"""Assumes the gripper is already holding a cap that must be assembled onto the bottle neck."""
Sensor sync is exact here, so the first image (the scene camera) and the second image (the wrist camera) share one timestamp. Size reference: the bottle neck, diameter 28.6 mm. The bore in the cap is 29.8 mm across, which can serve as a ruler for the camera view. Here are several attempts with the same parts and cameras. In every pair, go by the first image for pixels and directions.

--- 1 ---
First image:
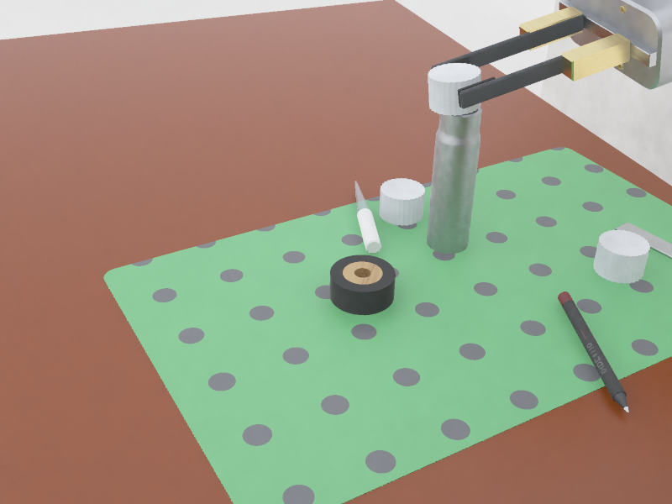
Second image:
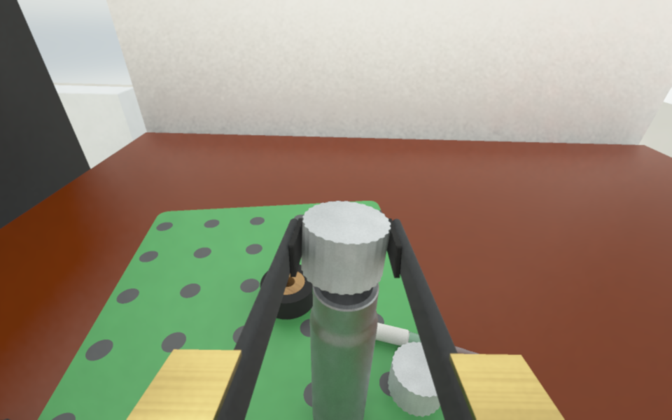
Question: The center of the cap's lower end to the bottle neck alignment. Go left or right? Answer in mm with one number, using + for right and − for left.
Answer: +4.3

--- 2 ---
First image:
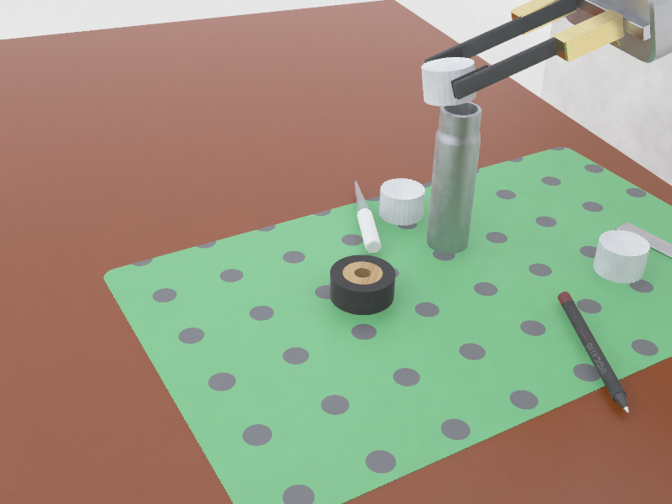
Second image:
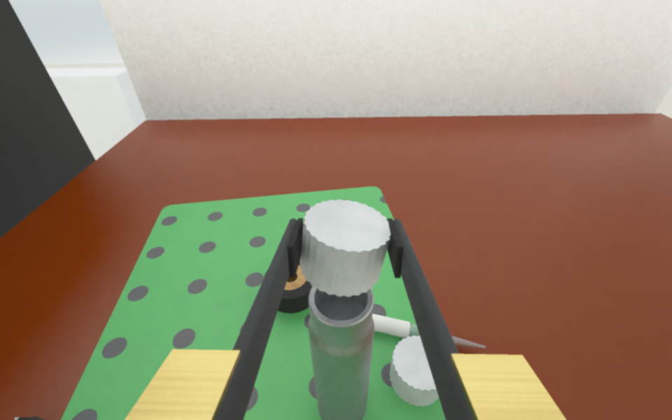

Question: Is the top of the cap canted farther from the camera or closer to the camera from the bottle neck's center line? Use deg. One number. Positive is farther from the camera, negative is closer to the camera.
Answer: +5

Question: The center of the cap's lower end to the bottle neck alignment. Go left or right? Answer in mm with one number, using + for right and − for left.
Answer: +8.4

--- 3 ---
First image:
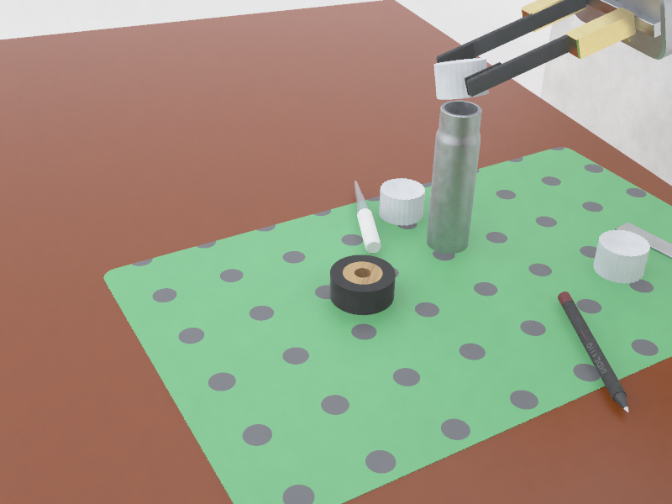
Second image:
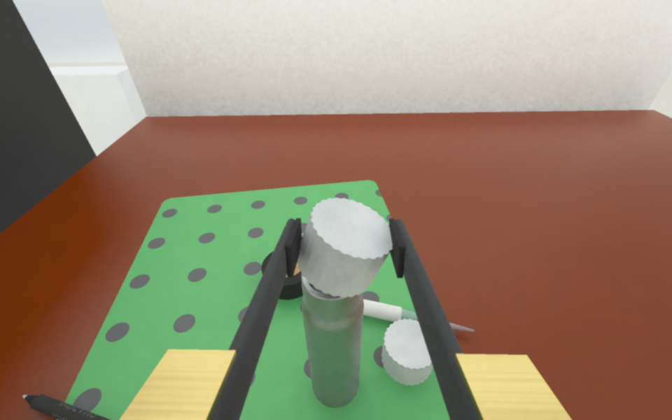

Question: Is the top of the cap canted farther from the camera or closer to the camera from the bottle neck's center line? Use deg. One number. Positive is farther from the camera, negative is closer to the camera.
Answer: +16

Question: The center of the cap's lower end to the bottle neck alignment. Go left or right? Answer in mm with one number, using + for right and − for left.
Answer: -0.1

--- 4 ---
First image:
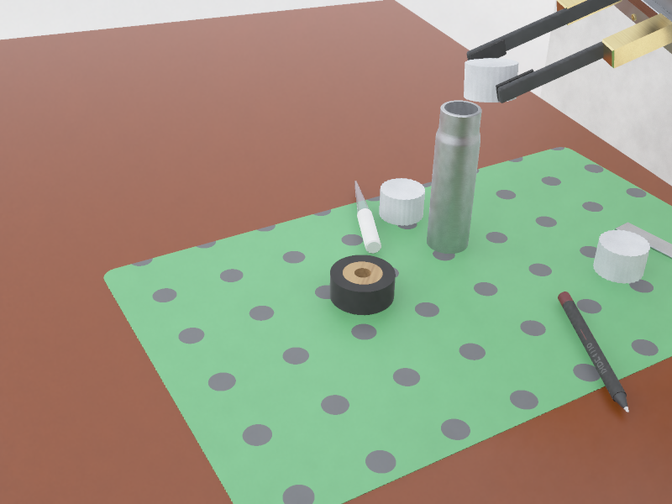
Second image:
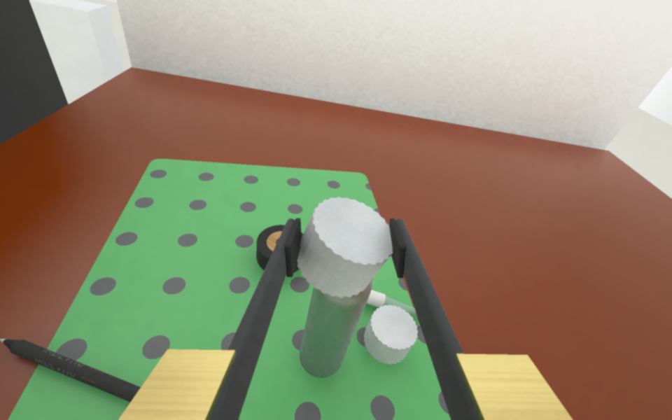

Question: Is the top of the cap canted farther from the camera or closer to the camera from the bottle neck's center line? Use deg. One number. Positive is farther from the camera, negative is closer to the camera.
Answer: +10

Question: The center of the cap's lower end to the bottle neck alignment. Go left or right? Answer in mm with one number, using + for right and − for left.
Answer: -18.7
